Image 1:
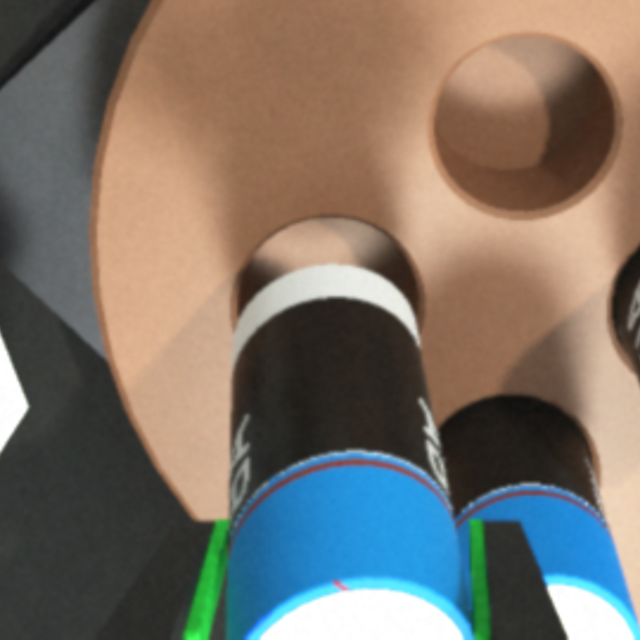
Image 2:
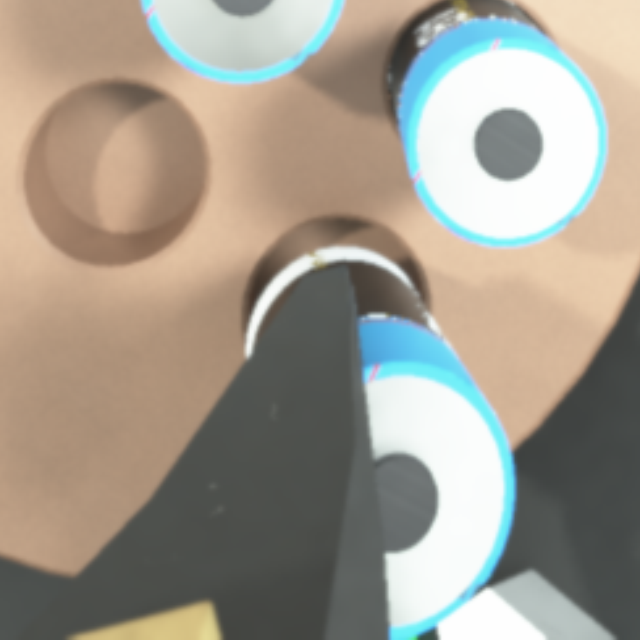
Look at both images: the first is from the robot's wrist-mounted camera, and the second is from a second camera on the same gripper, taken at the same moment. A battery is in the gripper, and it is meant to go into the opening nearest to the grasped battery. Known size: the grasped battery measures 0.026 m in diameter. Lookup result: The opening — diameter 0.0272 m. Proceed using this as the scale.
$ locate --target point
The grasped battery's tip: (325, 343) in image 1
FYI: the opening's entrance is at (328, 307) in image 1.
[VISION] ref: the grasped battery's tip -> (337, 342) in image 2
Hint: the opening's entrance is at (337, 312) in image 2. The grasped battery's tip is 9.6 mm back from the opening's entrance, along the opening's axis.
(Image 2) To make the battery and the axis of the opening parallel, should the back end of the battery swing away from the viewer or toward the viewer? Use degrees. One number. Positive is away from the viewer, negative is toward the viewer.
6

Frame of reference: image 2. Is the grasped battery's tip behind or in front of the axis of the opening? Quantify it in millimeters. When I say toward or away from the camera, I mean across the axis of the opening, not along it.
behind, 0.3 mm

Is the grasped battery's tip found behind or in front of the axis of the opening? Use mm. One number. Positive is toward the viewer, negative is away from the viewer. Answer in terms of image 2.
-0.3

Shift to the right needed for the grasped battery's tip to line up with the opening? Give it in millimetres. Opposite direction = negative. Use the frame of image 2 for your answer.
0.1
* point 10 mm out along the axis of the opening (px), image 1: (327, 346)
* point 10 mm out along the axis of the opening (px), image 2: (337, 341)
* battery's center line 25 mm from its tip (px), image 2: (361, 408)
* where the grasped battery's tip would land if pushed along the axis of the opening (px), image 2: (336, 314)
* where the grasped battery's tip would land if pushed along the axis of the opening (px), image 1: (326, 306)

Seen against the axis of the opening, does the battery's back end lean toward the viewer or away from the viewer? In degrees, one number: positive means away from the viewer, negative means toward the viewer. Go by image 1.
7

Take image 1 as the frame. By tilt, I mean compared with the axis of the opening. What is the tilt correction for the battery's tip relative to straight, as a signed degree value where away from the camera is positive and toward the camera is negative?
+7°
